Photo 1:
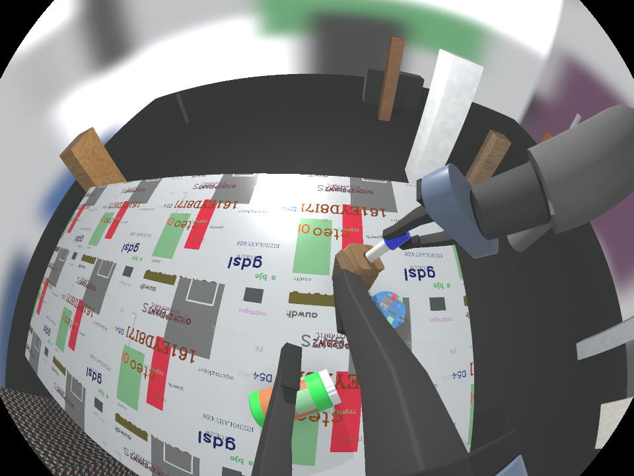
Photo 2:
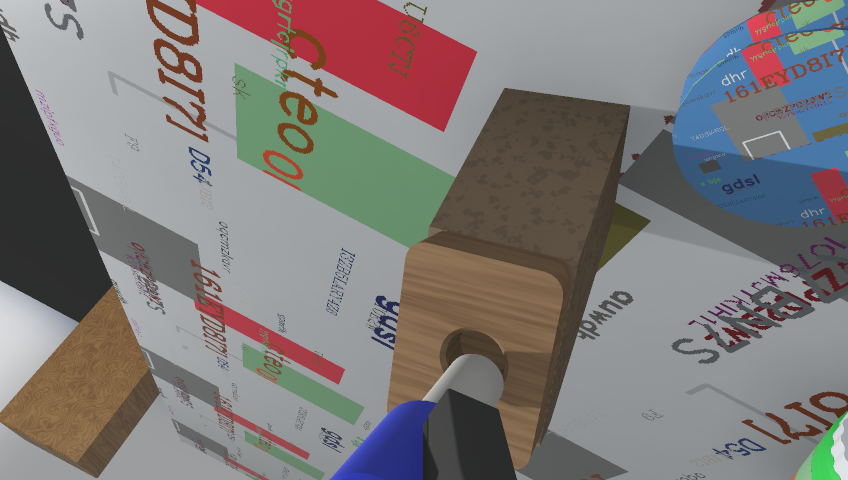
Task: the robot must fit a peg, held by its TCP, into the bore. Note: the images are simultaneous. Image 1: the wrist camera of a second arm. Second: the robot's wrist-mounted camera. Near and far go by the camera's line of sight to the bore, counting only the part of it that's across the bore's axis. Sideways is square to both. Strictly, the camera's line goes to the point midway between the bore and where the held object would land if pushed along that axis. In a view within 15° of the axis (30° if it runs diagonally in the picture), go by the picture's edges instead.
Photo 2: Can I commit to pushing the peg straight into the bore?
Not yet. Swing the peg's back end 3° further from the camera, pivoting on its leading end. Shift the peg 3.5 mm to the left and 2.3 mm nearer to the camera. Then slide it straight in.
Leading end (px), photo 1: (368, 257)
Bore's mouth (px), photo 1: (368, 257)
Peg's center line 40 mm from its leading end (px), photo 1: (391, 241)
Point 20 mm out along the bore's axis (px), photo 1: (378, 249)
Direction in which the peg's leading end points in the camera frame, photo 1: [-0.60, 0.56, 0.57]
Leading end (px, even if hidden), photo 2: (476, 380)
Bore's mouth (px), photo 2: (473, 361)
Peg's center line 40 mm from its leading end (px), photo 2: (422, 460)
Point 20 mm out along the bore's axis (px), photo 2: (445, 395)
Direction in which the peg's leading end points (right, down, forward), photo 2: [0.35, -0.18, 0.92]
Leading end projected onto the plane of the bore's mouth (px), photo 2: (479, 376)
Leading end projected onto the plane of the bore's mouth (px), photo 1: (367, 258)

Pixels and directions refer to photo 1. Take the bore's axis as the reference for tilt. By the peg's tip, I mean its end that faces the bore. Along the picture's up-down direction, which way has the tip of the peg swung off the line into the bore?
Upward

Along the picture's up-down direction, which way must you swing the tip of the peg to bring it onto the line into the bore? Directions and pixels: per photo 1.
Downward
